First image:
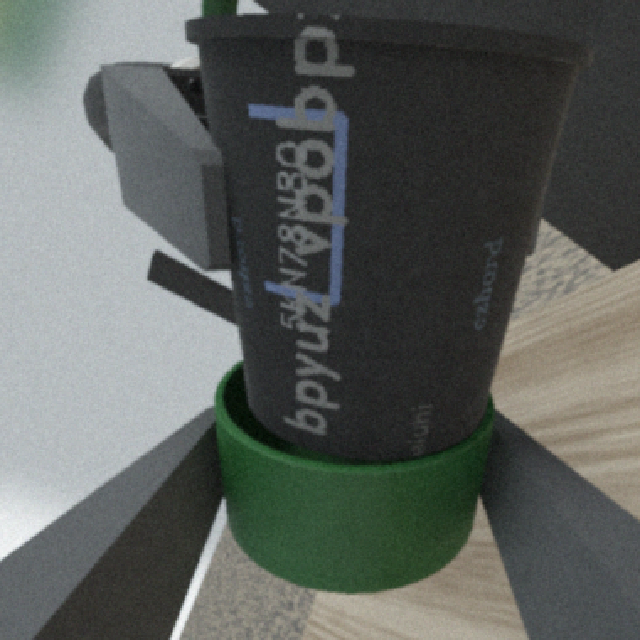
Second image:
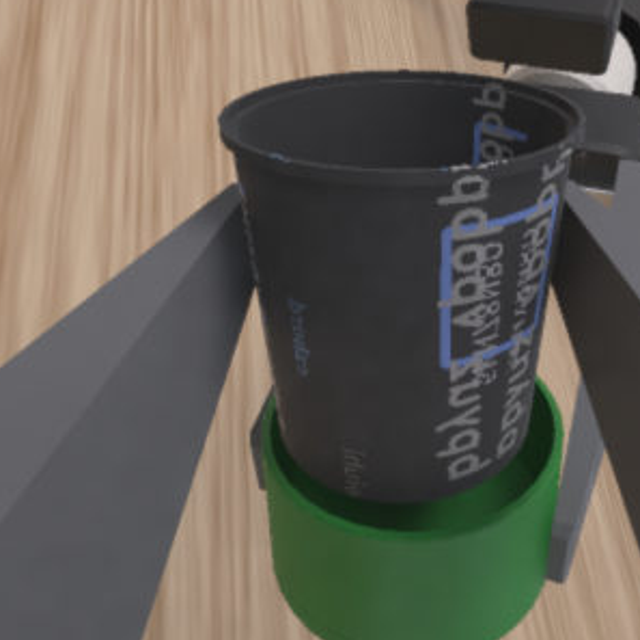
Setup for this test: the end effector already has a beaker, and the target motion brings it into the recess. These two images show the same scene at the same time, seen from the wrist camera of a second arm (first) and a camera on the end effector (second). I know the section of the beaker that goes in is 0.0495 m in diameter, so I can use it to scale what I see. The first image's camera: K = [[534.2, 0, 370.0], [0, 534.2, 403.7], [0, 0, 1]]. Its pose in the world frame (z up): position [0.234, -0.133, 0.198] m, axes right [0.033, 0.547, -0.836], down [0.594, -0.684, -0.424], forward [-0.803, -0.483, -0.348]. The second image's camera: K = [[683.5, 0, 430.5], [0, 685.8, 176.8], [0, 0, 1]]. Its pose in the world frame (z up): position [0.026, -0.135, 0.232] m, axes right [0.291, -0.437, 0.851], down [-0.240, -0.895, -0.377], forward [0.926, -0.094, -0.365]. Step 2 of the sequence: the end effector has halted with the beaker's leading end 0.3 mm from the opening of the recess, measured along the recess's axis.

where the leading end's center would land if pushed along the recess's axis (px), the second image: [405, 405]
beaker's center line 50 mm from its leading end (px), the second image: [404, 171]
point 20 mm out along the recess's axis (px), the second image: [414, 327]

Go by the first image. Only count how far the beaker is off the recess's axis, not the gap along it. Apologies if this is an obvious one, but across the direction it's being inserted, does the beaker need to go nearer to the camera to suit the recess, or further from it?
further
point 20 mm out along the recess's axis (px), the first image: [360, 298]
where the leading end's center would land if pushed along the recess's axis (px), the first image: [367, 391]
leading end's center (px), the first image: [367, 390]
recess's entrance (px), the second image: [413, 413]

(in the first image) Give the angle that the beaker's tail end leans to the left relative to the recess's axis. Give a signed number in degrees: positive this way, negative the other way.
0
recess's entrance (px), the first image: [356, 388]
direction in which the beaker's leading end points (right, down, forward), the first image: [-0.06, 0.86, 0.50]
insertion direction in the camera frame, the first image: [-0.05, 0.86, 0.50]
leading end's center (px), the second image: [405, 404]
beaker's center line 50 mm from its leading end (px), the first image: [383, 125]
